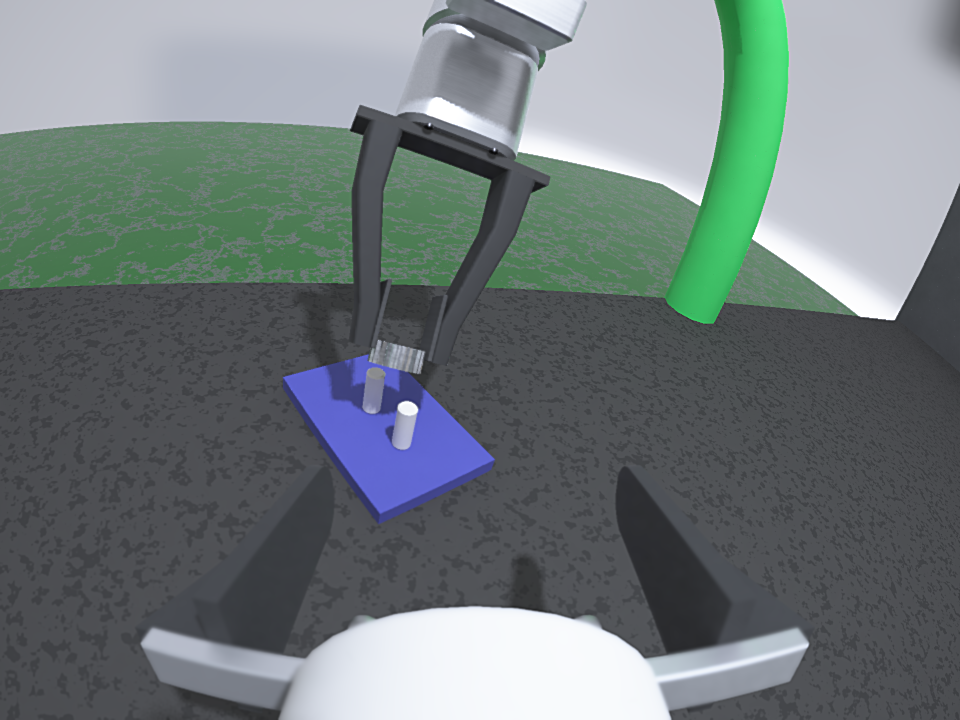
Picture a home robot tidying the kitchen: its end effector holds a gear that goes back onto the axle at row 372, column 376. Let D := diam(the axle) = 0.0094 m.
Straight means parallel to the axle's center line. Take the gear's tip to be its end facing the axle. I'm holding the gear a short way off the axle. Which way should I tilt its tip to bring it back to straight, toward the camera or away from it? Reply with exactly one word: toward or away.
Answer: away
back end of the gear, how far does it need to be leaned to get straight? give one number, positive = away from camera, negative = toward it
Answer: -33.7°
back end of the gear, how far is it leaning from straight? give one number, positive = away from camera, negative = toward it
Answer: +33.7°
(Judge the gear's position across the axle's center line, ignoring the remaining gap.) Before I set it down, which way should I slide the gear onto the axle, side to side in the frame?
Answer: Left
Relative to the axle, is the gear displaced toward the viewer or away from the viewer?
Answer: Toward the viewer
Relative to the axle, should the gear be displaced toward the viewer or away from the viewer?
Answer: Away from the viewer
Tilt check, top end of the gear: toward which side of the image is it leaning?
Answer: Right
